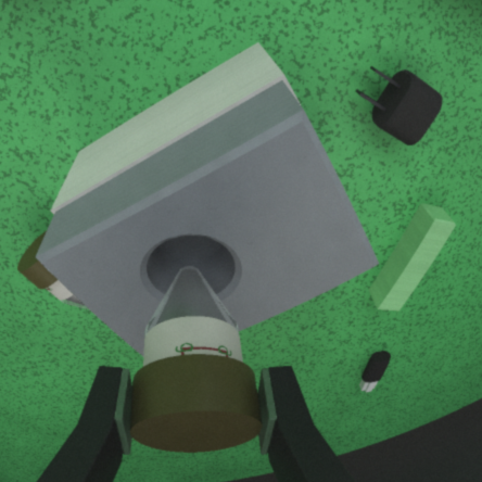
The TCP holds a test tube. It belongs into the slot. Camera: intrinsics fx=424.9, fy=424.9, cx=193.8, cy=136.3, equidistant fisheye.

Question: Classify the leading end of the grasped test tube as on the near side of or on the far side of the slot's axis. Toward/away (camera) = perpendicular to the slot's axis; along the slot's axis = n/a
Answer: Near side

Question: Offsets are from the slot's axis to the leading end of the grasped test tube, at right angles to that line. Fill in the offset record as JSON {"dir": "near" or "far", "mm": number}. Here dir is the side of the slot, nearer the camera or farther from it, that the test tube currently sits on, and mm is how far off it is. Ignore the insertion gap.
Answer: {"dir": "near", "mm": 1.2}

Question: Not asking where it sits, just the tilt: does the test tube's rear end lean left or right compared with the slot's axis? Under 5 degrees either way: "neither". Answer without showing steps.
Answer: neither

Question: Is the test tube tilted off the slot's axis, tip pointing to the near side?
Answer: Yes

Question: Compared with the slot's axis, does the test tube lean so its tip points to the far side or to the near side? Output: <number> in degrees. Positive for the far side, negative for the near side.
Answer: -6

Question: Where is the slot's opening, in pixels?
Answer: (191, 274)

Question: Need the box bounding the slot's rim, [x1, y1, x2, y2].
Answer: [146, 239, 235, 304]

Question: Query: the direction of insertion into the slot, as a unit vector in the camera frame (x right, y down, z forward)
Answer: [-0.02, -0.41, 0.91]

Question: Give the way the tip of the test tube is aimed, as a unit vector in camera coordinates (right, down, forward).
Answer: [-0.04, -0.50, 0.86]

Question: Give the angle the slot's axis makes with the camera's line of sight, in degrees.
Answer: 43

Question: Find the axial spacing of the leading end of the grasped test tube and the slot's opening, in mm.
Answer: 0.5

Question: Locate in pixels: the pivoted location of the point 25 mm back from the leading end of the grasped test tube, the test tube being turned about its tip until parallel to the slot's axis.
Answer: (189, 332)

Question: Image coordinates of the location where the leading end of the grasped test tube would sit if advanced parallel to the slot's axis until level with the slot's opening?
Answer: (189, 271)
